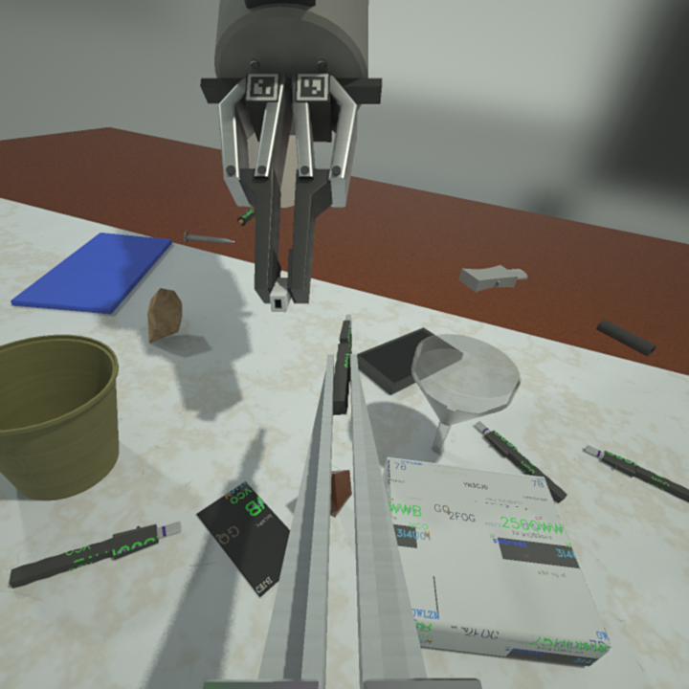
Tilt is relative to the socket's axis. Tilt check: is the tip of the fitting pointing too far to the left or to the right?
right

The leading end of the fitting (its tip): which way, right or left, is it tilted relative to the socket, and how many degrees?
Right, 2°

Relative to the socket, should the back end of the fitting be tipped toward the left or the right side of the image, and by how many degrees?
Toward the right side, 2 degrees

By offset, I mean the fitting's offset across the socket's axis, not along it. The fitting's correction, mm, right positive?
-32.6 mm
